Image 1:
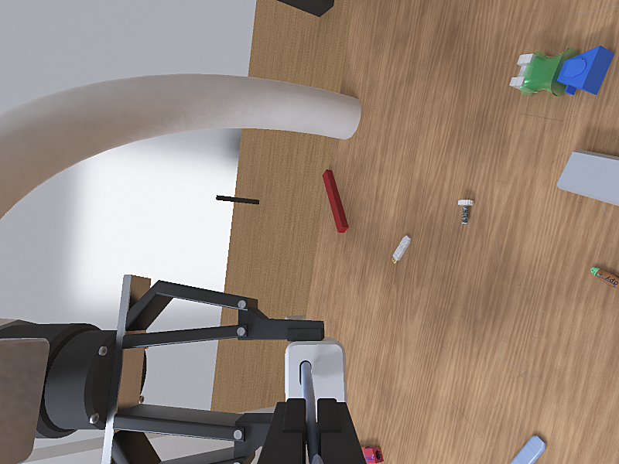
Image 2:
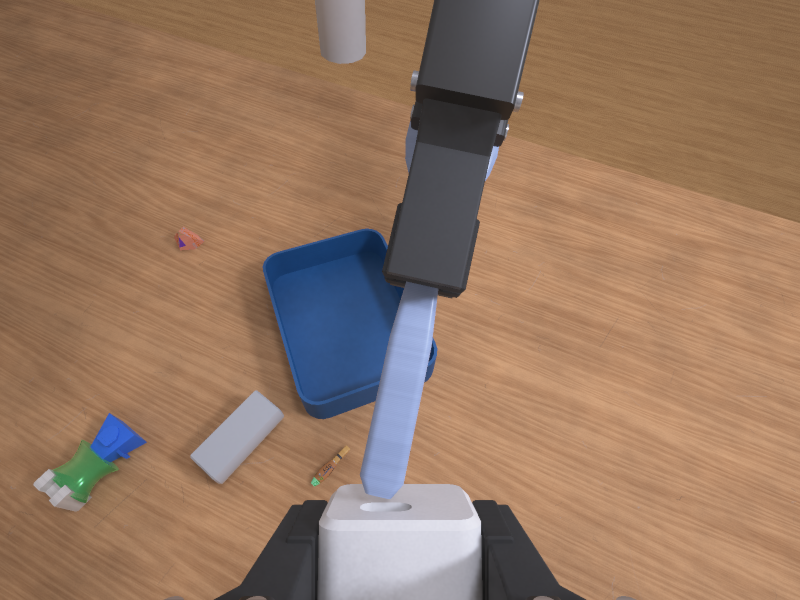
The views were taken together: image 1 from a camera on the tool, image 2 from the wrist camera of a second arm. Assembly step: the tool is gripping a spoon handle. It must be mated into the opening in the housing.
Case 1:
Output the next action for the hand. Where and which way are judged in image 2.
Swing the spoon handle's rear end 12° left, pivoting on its leading end. Shift the spoon handle 2 mm right. Then push it straight in.
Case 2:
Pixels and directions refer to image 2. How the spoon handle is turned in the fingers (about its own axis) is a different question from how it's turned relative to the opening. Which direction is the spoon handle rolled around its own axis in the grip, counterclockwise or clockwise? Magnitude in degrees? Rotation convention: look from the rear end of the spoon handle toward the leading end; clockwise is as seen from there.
0°
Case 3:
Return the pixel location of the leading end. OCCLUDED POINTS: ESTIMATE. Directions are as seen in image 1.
[305, 370]
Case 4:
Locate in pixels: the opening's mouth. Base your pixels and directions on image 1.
[305, 373]
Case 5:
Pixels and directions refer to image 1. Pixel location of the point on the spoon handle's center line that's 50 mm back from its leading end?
[310, 419]
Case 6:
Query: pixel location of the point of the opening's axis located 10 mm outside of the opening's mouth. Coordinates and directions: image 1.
[305, 377]
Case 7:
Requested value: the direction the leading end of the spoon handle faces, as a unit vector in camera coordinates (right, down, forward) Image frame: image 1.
[-0.04, 0.04, 1.00]
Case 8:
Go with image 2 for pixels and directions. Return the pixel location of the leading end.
[378, 495]
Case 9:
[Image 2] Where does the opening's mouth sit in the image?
[385, 506]
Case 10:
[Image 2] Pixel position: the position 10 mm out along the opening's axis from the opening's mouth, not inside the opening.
[386, 467]
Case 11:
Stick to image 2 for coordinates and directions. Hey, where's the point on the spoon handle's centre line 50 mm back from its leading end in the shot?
[416, 311]
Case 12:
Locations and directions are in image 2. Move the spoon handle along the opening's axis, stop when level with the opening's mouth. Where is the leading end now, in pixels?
[378, 506]
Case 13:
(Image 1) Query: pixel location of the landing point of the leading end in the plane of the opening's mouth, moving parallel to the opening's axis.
[305, 369]
